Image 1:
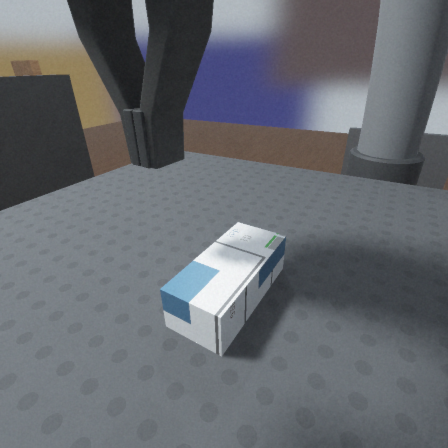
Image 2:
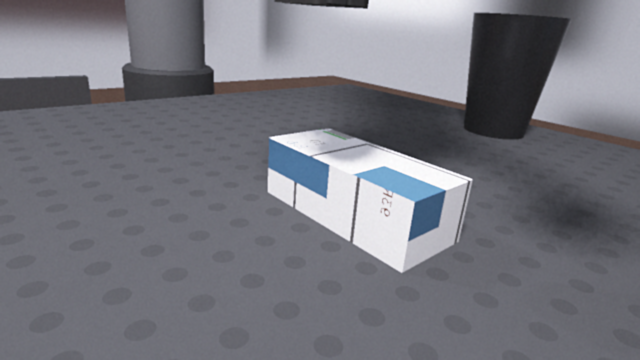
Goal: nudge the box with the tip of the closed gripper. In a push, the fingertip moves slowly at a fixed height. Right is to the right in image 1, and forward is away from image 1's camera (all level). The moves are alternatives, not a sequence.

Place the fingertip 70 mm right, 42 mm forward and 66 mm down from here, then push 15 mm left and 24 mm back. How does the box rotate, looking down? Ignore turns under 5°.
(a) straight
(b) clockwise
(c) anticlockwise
a

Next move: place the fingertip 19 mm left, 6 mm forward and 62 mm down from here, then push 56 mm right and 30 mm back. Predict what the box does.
It slides, and turns counterclockwise by about 35° (seen from above).

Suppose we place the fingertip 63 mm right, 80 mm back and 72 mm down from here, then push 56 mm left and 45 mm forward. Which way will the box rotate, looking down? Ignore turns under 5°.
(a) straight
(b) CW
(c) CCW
b
